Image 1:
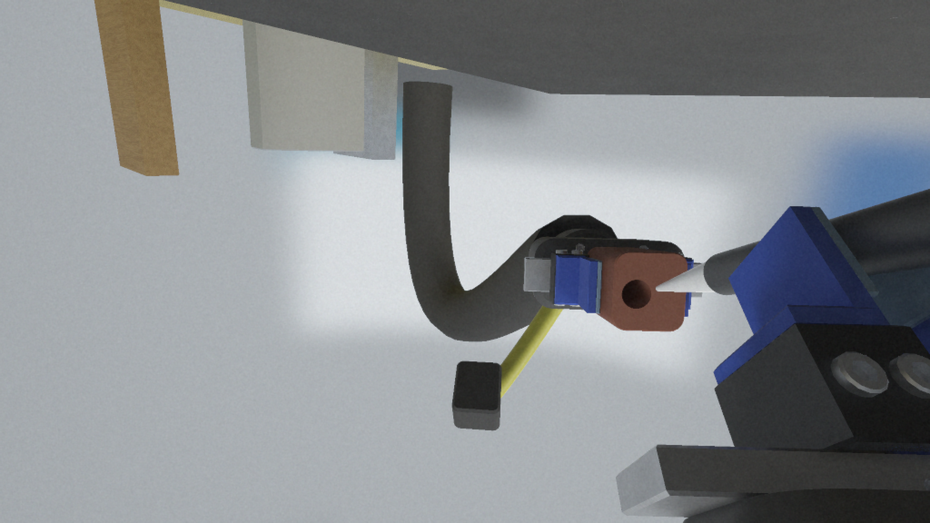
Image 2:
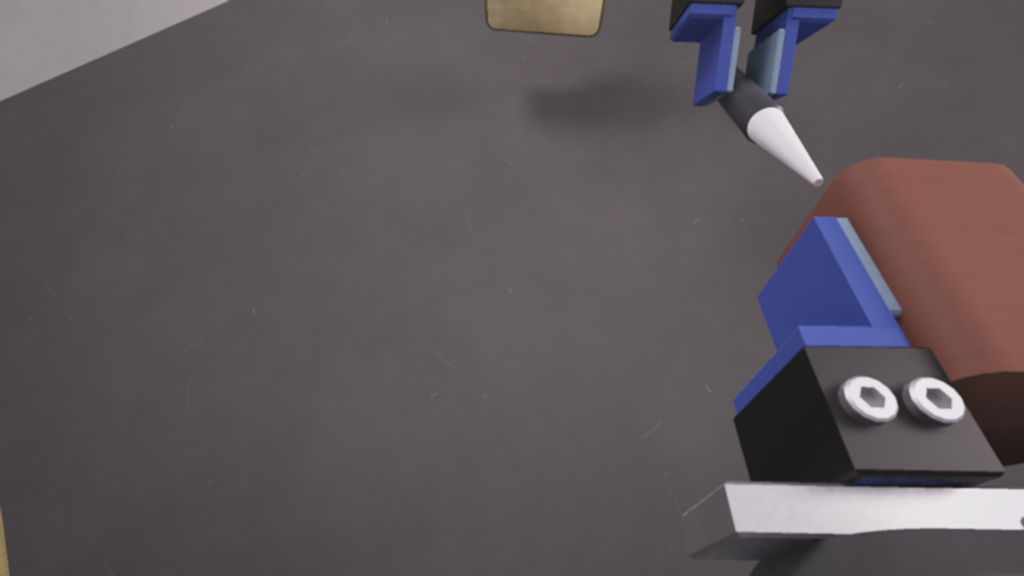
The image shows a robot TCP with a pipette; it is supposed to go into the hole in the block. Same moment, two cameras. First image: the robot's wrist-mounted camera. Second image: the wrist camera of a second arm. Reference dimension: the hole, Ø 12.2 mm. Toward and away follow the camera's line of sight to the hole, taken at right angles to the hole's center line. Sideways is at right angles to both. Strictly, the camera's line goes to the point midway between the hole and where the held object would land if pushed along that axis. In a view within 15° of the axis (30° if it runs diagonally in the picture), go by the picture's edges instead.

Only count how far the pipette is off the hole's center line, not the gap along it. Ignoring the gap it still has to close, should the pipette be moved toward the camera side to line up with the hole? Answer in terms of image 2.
Yes

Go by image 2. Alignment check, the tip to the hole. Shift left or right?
Right

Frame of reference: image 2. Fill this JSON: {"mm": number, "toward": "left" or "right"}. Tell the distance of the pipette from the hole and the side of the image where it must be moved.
{"mm": 3, "toward": "right"}

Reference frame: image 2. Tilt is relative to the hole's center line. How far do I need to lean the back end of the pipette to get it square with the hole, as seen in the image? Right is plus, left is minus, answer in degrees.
8.6°

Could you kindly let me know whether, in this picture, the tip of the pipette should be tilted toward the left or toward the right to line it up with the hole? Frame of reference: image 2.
The tip should be tilted toward the left.

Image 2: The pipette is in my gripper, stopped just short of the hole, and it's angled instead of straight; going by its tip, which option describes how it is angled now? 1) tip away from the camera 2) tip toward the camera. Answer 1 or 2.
2
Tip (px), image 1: (658, 288)
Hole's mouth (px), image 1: (636, 294)
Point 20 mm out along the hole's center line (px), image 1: (657, 302)
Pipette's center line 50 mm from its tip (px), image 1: (749, 268)
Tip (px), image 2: (818, 182)
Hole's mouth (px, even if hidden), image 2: (854, 220)
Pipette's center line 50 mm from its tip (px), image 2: (754, 113)
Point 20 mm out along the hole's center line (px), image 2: (822, 158)
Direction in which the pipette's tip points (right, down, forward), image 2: [-0.11, 0.61, -0.78]
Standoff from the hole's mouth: 1.8 cm
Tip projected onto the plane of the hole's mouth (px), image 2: (844, 237)
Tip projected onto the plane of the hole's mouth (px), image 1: (639, 282)

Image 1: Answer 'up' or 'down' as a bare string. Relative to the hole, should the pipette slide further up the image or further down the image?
down
